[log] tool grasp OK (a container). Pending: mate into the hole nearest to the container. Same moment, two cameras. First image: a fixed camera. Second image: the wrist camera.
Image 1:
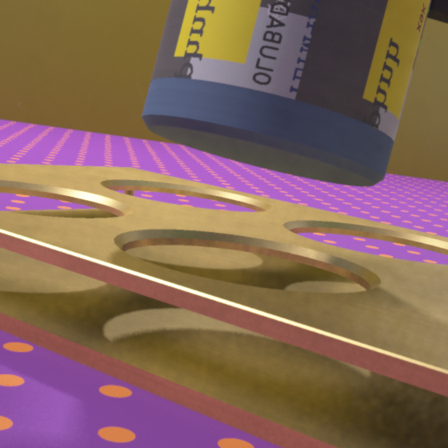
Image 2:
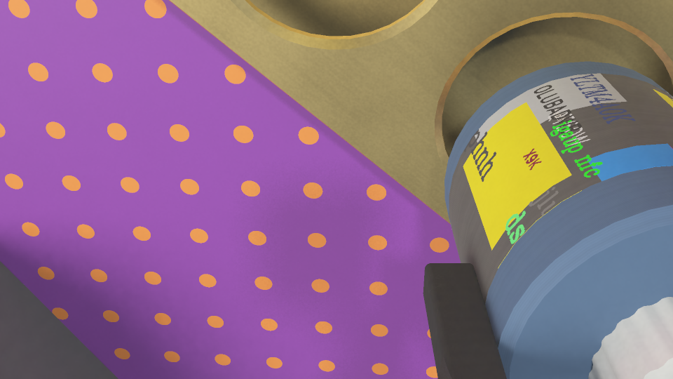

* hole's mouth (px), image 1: (246, 257)
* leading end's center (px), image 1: (259, 157)
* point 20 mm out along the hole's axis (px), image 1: (259, 176)
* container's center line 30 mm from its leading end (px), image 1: (291, 36)
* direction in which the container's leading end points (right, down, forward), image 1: [-0.25, 0.97, 0.02]
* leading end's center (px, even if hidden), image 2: (565, 177)
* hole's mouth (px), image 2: (556, 127)
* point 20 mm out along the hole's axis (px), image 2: (565, 168)
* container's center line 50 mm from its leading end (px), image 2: (638, 296)
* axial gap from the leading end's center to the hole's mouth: 25 mm
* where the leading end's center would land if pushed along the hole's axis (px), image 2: (554, 126)
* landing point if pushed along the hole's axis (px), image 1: (243, 256)
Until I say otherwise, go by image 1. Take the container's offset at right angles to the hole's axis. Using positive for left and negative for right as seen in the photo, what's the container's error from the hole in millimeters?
+1 mm
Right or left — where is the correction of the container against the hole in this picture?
Right
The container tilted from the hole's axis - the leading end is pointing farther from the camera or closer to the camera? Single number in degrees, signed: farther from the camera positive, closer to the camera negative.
-8.9
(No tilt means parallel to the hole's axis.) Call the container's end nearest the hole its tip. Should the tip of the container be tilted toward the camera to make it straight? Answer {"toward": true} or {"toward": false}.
{"toward": false}
